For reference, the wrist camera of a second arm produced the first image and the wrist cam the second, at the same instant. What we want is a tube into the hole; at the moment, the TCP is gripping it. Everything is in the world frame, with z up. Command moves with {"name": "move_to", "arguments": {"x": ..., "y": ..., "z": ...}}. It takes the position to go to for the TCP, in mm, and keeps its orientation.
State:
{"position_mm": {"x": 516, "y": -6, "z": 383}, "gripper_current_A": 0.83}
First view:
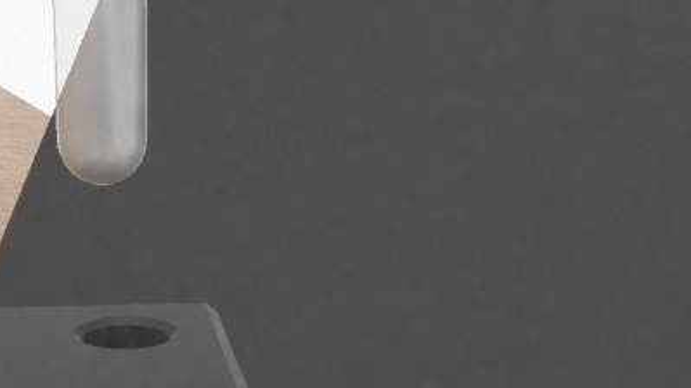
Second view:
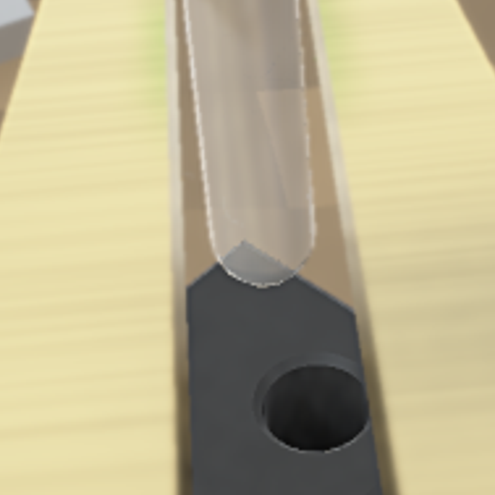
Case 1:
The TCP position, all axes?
{"x": 516, "y": -6, "z": 383}

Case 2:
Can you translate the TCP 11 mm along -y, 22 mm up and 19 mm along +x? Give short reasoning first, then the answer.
Now at {"x": 516, "y": -6, "z": 383}
Move by {"x": 19, "y": -11, "z": 22}
x: 516 + 19 = 535
y: -6 - 11 = -17
z: 383 + 22 = 405
=> {"name": "move_to", "arguments": {"x": 535, "y": -17, "z": 405}}
